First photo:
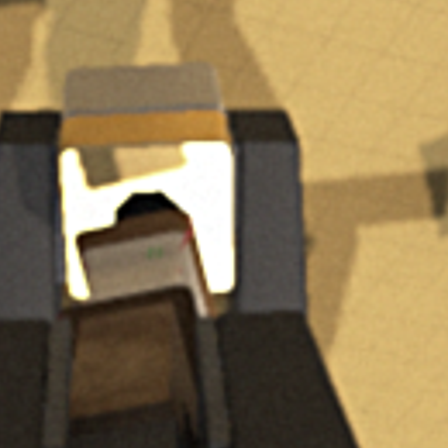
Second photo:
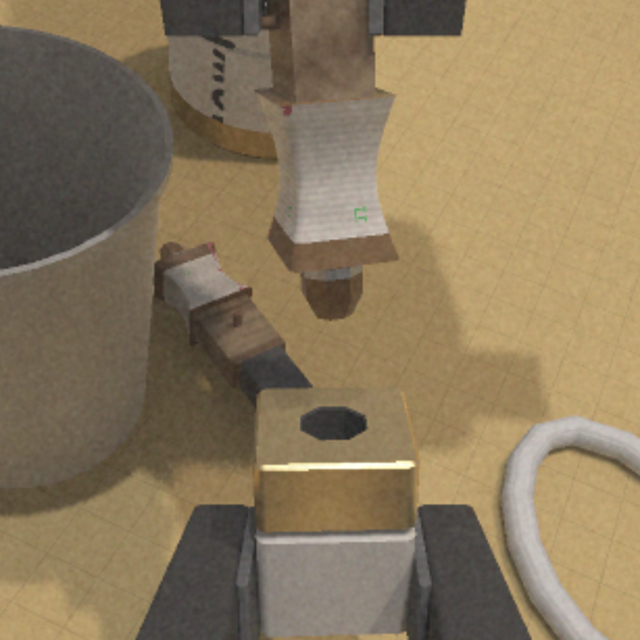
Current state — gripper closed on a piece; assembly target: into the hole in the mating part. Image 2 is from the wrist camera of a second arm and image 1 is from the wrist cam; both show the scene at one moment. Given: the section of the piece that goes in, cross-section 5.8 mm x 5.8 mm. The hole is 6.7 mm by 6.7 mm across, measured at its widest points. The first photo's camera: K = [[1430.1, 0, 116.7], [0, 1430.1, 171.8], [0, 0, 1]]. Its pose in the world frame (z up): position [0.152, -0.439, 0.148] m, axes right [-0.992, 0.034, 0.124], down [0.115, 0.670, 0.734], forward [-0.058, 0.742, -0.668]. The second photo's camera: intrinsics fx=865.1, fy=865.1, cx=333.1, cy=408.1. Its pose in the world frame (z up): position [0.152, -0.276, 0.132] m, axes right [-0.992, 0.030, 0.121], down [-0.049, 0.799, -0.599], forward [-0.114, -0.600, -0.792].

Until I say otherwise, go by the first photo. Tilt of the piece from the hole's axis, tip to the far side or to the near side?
Far side
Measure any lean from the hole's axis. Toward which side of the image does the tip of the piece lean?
Right
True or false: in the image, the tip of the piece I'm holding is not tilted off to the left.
True
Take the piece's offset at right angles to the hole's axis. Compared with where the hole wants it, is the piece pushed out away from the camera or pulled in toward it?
Pulled in
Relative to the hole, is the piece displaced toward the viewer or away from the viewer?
Toward the viewer
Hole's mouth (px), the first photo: (148,222)
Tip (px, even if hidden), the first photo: (151,257)
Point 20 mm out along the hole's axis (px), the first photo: (154,323)
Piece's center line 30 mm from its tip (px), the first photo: (139,434)
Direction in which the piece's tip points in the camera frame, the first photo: [0.05, -0.37, 0.93]
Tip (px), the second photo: (333,313)
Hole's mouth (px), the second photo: (333,422)
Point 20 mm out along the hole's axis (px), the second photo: (334,242)
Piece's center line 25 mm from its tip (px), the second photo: (319,51)
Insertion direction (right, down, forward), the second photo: [0.00, 0.87, 0.49]
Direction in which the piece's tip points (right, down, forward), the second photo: [0.05, 0.89, 0.45]
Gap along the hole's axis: 11.7 mm
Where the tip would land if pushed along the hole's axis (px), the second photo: (332,413)
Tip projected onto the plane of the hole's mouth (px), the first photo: (147,202)
